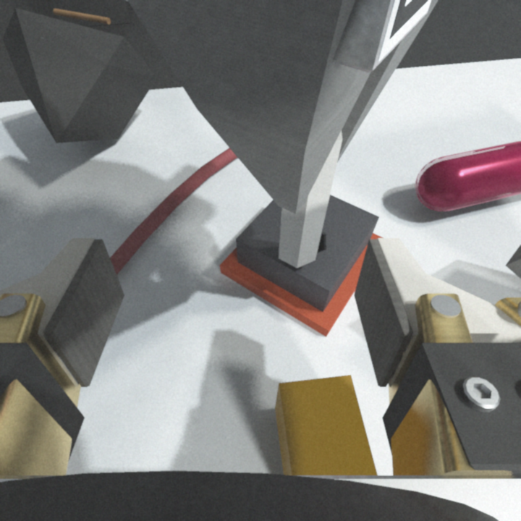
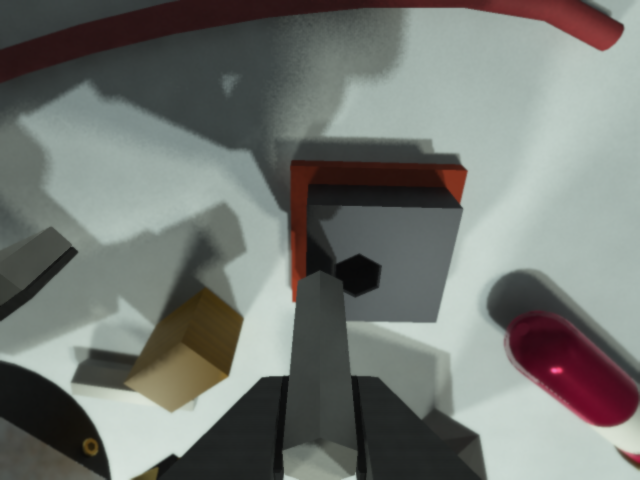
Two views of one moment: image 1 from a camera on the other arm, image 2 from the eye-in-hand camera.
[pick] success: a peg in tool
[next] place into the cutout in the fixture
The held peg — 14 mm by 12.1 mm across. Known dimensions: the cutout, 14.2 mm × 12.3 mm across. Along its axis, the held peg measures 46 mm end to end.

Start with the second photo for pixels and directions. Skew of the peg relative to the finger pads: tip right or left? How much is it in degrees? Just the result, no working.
0°
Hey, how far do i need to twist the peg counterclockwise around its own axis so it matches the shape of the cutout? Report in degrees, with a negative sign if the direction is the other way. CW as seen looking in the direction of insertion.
-1
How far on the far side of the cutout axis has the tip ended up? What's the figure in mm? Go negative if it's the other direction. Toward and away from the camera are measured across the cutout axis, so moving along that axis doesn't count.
+0.1
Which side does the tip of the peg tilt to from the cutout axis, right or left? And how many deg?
0°
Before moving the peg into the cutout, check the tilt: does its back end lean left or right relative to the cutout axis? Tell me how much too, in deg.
0°
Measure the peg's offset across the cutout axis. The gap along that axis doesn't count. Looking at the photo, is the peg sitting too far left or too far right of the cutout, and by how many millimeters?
Too far left, 10.7 mm
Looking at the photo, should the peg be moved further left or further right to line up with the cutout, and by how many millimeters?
Further right, 10.7 mm
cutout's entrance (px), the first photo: x=307, y=240
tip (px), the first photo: x=296, y=250
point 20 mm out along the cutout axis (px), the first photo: x=314, y=200
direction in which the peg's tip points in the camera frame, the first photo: [0.00, 0.58, 0.81]
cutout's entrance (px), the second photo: x=357, y=276
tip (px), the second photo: x=320, y=291
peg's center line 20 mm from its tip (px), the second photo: x=320, y=345
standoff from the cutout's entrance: 5.8 mm
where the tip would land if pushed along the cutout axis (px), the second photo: x=320, y=279
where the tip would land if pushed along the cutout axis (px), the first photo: x=295, y=260
